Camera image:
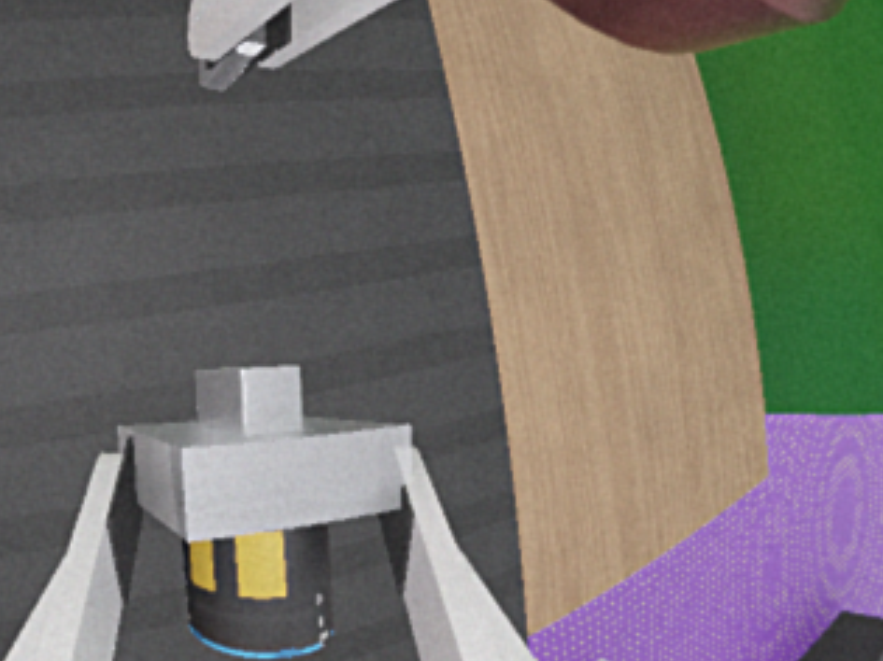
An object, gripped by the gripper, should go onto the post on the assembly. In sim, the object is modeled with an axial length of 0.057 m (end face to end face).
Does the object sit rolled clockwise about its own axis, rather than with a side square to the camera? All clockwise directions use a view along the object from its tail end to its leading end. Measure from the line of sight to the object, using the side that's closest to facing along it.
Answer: Yes

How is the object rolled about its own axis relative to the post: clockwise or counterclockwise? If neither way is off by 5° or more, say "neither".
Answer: neither

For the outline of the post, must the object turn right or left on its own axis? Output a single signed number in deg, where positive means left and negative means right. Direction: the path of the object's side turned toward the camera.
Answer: 1

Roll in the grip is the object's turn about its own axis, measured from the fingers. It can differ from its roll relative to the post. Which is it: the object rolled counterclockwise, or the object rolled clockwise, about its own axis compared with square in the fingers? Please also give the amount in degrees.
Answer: 22° clockwise

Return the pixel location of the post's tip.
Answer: [230, 72]

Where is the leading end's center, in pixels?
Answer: [243, 368]

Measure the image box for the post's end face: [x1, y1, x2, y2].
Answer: [209, 52, 254, 90]

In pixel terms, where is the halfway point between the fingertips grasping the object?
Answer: [258, 475]

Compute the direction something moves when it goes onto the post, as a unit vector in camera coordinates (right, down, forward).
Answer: [-0.05, -0.98, 0.19]

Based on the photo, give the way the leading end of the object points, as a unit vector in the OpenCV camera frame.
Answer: [-0.06, -0.98, 0.18]

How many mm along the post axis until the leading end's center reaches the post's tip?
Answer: 69.2 mm

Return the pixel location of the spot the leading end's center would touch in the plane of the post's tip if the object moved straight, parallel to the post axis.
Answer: [234, 67]
